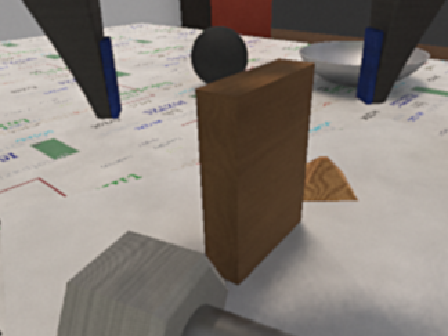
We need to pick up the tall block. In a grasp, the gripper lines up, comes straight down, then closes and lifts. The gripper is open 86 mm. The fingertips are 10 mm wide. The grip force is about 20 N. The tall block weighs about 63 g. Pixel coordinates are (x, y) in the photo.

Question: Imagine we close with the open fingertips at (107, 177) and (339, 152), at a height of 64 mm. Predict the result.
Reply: A finger catches its edge, and pushes it aside.
